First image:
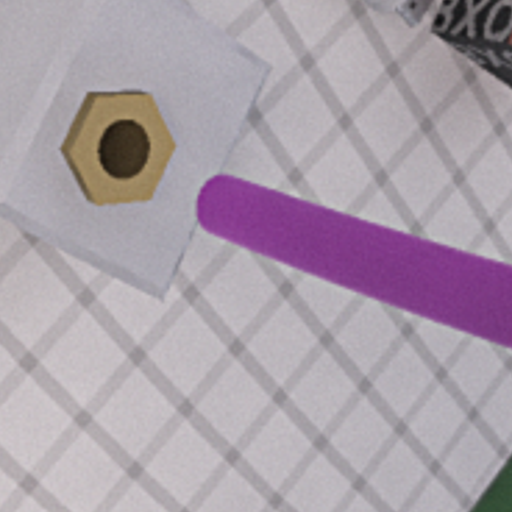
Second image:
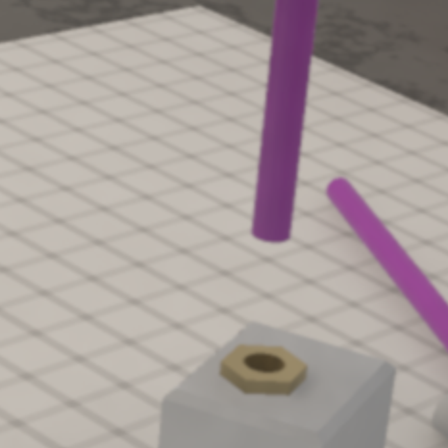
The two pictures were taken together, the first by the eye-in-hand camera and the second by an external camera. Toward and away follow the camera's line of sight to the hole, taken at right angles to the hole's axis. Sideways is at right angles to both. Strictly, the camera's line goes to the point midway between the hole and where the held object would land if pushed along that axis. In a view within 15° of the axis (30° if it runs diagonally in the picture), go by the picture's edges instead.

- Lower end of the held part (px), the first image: (222, 205)
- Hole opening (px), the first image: (124, 149)
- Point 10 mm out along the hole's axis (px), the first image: (165, 165)
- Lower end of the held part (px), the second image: (270, 234)
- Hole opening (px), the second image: (264, 362)
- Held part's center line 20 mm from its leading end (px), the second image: (283, 119)
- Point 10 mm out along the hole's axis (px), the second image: (270, 309)
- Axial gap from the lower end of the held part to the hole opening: 24 mm
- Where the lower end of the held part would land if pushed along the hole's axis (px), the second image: (256, 366)
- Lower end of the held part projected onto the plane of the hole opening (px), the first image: (113, 162)
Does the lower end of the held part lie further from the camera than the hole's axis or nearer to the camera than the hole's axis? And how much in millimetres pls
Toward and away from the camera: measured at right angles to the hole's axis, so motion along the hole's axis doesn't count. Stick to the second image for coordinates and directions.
2 mm nearer
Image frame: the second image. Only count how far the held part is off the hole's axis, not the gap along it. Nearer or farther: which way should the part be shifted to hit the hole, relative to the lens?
Farther
